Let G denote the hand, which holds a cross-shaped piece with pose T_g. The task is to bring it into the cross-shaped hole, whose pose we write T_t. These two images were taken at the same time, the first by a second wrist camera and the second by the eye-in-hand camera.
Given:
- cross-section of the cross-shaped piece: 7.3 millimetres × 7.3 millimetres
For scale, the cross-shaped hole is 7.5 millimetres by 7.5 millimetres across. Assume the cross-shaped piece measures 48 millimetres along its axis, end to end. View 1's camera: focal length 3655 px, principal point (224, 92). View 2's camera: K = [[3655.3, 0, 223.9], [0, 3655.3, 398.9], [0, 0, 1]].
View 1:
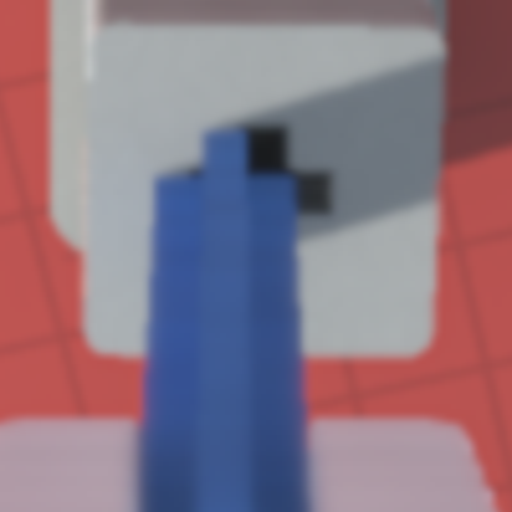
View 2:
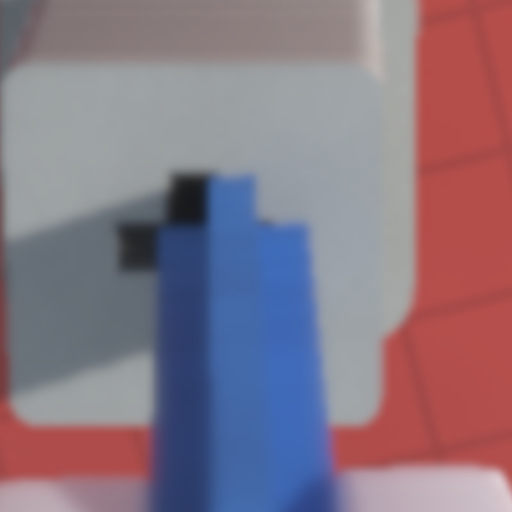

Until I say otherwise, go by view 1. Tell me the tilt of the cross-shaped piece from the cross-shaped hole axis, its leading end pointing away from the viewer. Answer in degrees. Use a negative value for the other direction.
0
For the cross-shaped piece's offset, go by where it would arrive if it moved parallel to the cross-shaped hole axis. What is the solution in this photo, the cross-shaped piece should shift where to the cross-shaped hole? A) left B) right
B
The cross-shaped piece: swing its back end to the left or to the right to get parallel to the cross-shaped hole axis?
right
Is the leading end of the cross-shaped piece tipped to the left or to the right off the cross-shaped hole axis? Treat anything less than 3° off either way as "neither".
neither
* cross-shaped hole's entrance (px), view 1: (263, 193)
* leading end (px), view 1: (224, 196)
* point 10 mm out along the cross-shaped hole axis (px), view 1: (272, 263)
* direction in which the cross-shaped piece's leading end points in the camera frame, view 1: [0.00, -0.32, 0.95]
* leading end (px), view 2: (234, 247)
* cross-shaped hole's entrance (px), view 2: (193, 247)
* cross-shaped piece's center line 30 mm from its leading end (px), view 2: (240, 453)
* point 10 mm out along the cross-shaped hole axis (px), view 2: (184, 308)
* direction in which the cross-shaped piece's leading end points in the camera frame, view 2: [-0.01, -0.32, 0.95]
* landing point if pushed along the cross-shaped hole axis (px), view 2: (234, 245)
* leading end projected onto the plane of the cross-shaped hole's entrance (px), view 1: (224, 194)
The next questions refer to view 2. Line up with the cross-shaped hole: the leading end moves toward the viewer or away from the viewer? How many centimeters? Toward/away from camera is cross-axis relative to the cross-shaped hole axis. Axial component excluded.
away, 0.04 cm
